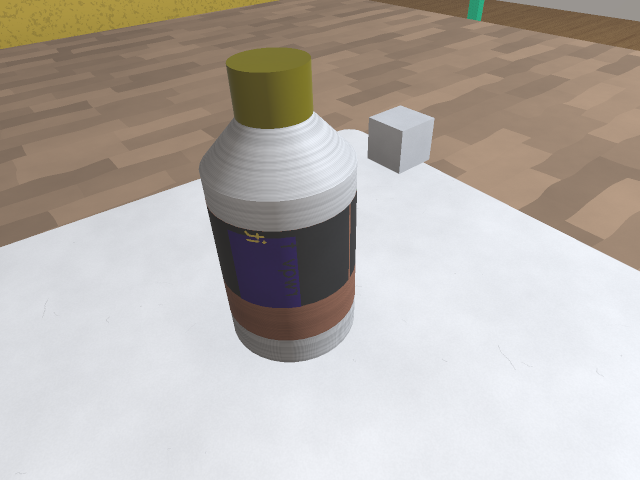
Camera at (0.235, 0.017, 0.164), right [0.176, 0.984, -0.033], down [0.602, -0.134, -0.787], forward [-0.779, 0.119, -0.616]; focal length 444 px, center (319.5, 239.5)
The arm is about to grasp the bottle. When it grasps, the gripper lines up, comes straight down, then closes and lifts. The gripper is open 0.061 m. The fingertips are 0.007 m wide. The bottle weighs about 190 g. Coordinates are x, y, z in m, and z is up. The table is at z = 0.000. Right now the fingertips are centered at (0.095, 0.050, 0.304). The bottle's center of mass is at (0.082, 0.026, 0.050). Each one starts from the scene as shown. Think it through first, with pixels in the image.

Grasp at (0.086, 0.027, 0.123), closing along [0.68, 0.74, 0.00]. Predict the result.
Open fingertips: (203, 43) and (357, 67)
Their height above the table: 0.123 m
Way in: clear.
Between the pads: nothing. They close 0.002 m short of it.
Answer: The fingers miss it, and close on air.

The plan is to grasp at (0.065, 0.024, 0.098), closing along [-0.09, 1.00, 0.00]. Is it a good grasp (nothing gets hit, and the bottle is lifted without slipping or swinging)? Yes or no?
Open fingertips: (186, 119) and (341, 99)
Their height above the table: 0.098 m
Way in: clear.
The fingers overlap it by 0.023 m from their tips.
They meet a corner or a slope.
That's too steep for friction to hold.
Answer: No
